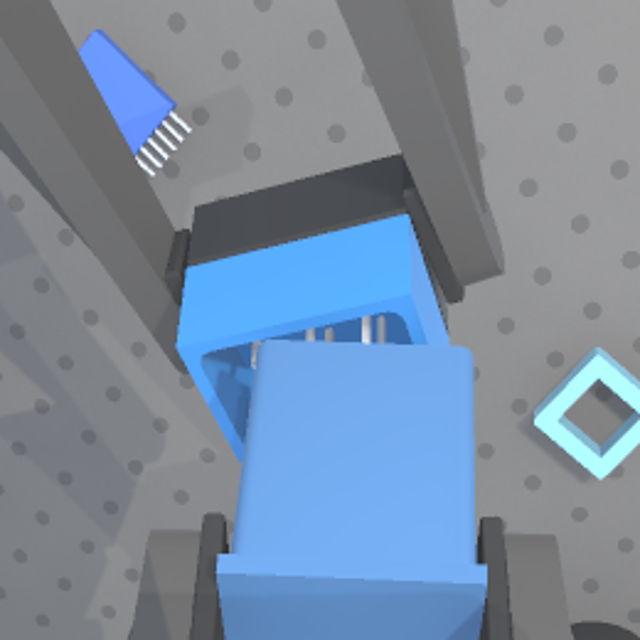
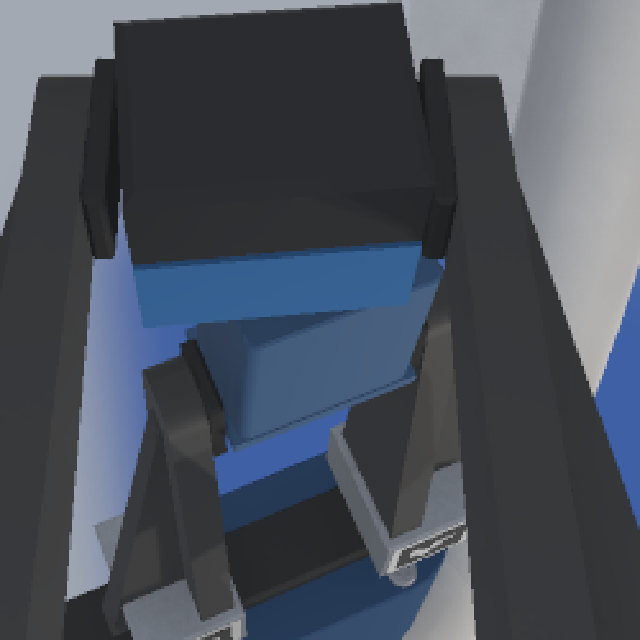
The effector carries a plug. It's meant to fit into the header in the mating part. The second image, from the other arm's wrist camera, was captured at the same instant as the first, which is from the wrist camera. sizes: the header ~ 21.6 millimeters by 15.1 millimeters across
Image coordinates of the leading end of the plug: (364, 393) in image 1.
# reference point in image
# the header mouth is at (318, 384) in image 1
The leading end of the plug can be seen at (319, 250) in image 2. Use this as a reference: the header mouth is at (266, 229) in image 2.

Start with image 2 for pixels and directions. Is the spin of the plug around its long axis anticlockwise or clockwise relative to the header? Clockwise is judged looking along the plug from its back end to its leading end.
clockwise
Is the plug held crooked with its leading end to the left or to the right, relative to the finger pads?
right
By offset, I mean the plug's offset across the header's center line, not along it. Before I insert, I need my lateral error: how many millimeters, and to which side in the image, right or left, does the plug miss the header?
5.3 mm, right
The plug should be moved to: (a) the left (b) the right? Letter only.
a
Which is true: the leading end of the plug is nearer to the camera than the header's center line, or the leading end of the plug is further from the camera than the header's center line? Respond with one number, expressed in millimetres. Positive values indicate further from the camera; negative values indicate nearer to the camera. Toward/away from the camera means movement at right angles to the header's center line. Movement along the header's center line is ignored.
-0.1
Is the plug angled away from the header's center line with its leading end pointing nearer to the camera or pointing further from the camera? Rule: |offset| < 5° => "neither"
neither
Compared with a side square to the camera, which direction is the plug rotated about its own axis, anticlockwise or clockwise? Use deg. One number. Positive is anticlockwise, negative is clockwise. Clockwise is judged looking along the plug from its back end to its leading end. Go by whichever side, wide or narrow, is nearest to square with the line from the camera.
-34
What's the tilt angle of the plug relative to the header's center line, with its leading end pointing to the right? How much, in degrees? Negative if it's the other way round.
2
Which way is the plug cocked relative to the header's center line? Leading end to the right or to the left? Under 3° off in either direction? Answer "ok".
ok
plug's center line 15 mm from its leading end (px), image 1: (357, 509)
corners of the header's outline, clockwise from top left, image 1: (194, 354), (400, 308), (437, 412), (246, 451)
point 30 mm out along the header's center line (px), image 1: (311, 621)
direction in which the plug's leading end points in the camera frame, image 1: [0.06, -0.80, 0.60]
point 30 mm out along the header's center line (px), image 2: (264, 347)
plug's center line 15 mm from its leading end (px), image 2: (308, 312)
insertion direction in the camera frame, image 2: [0.01, -0.52, -0.85]
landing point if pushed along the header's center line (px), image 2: (321, 233)
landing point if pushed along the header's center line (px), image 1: (364, 367)
